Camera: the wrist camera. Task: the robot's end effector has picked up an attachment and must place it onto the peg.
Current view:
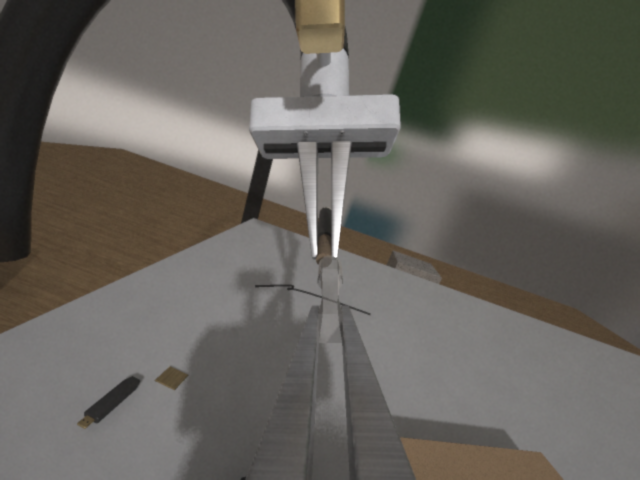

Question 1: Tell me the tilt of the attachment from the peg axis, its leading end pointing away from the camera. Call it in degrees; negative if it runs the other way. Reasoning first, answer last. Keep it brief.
If it were straight, the attachment would be seen about 27° from end-on
It's seen about 27° from end-on
Its back end leans 27 - 27 = 0°
=> 0
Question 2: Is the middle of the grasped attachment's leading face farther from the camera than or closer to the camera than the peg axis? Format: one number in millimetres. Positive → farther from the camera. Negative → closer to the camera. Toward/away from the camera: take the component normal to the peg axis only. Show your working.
Leading end at (330, 265), peg at (323, 260)
Gap along the axis ≈ 12.0 mm
Pushed straight on, it lands at (330, 259)
Its miss has a component of 1.0 px closer to the camera
Scale that way ≈ 1.05 px/mm
Offset = 1.0 / 1.05 = 1.0 mm
=> -1.0
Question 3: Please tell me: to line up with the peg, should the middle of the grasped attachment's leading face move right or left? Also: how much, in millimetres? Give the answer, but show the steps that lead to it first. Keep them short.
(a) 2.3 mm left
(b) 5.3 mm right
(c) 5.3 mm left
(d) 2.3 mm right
Leading end at (330, 265), peg at (323, 260)
Gap along the axis ≈ 12.0 mm
Pushed straight on, it lands at (330, 259)
Its miss has a component of 6.2 px right
Scale that way ≈ 1.16 px/mm
Offset = 6.2 / 1.16 = 5.3 mm
=> c
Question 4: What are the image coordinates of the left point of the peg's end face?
(316, 260)
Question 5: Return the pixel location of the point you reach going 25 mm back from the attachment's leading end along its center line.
(330, 281)
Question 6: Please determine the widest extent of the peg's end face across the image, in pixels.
16
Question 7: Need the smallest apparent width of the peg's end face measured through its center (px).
14
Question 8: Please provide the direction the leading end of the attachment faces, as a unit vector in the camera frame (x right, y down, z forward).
[0.04, -0.36, 0.93]
